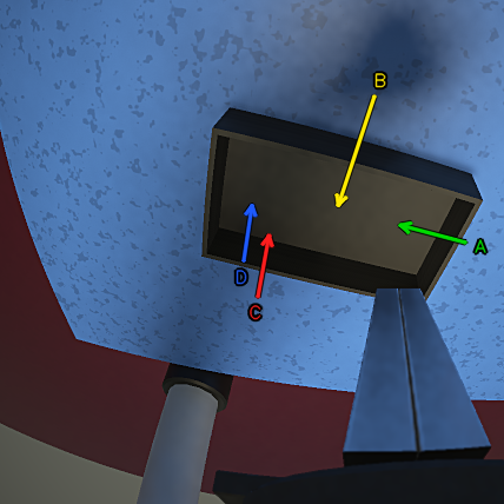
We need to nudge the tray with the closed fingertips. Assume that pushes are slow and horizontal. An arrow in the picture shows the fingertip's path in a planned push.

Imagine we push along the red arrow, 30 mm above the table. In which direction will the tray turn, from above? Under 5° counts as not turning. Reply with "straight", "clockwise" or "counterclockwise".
clockwise
